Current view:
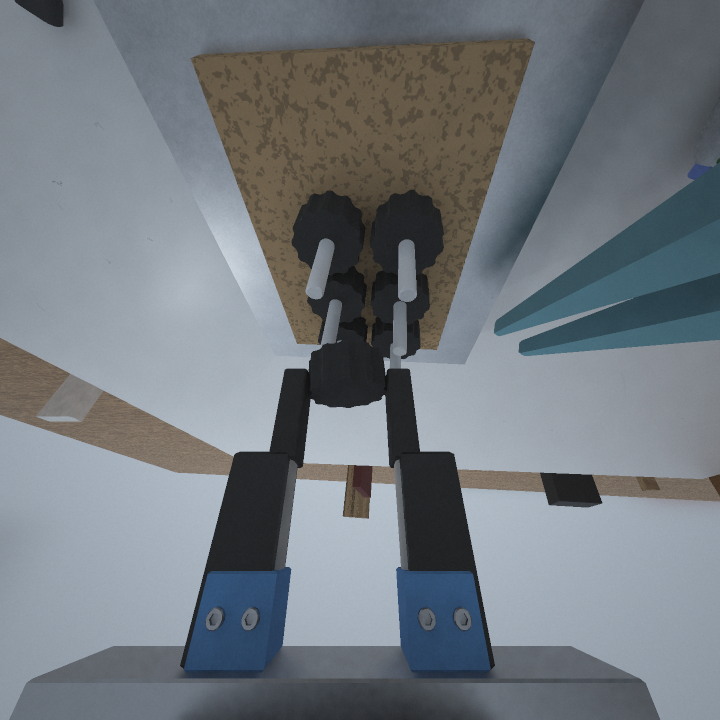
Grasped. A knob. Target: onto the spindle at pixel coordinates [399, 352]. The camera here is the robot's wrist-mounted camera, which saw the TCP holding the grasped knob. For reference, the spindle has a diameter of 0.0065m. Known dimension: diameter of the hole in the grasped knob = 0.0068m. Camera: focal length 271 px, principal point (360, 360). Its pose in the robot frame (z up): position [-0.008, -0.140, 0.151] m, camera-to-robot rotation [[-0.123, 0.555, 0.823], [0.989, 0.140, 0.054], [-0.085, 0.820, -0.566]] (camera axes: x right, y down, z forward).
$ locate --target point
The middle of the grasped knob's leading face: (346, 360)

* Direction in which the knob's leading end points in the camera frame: [-0.07, -0.88, 0.48]
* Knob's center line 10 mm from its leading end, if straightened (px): (343, 381)
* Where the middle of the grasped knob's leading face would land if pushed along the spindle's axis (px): (349, 338)
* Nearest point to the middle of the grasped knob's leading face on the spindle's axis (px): (399, 373)
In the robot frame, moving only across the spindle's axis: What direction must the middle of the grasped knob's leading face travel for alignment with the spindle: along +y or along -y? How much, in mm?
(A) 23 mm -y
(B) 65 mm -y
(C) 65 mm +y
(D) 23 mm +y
D
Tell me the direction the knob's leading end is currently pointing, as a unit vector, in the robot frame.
[-0.08, -0.17, -0.98]
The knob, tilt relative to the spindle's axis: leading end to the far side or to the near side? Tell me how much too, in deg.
6° to the near side
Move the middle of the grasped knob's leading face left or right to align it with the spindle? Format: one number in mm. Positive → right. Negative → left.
22
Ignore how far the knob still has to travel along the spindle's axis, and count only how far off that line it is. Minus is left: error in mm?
-22 mm
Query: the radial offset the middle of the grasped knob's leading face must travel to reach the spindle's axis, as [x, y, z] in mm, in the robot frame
[4.5, 23.2, 0.0]
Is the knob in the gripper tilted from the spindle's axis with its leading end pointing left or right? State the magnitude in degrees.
9° left
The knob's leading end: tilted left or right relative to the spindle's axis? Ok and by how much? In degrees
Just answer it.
9° left
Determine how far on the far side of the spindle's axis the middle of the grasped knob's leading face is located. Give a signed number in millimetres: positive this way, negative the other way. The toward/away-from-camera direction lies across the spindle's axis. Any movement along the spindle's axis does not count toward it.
-7
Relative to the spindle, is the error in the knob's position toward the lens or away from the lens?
Toward the lens
